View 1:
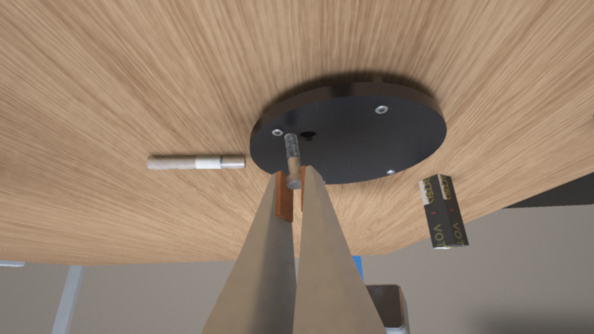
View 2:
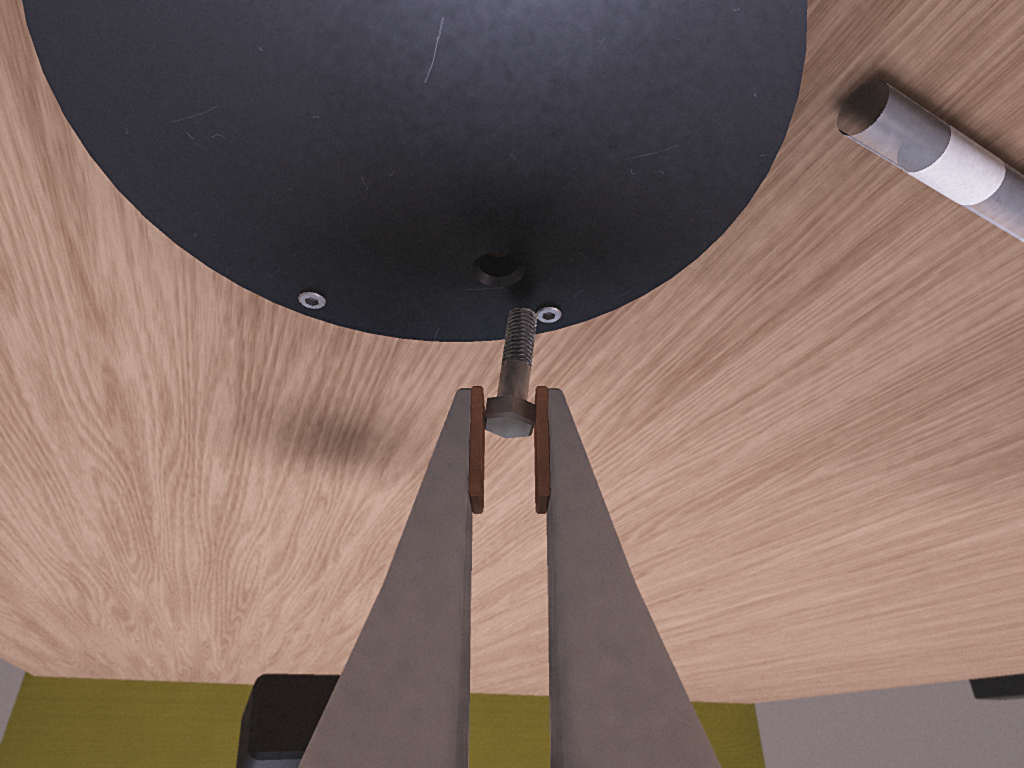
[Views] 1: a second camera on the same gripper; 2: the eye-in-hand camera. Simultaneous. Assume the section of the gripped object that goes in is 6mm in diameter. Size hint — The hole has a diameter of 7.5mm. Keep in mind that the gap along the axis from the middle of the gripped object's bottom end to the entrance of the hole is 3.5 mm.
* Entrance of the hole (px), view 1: (307, 136)
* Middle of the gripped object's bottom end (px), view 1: (290, 136)
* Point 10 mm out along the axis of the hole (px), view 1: (308, 154)
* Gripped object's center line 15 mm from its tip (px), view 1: (294, 164)
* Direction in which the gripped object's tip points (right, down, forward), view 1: [-0.13, -0.89, 0.43]
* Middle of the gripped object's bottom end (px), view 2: (523, 315)
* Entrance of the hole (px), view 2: (498, 270)
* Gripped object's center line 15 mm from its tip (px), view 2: (514, 377)
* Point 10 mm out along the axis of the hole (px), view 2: (497, 311)
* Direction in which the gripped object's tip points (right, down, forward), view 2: [0.12, -0.86, 0.50]
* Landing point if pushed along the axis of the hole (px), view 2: (522, 301)
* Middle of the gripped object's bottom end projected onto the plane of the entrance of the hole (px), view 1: (290, 130)

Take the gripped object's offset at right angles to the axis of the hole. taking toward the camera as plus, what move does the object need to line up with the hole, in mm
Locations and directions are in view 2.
+10 mm

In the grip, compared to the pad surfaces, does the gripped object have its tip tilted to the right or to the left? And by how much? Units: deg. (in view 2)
7 deg right

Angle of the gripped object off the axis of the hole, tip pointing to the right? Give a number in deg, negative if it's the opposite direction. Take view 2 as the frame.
7

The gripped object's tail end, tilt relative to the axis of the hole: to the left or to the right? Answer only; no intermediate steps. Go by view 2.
Left

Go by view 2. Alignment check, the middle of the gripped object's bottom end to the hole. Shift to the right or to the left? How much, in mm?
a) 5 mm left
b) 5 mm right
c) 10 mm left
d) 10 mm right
a

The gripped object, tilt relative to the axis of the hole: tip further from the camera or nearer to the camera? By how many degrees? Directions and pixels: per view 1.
3 deg further

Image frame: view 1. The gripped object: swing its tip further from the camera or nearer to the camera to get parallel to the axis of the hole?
Nearer
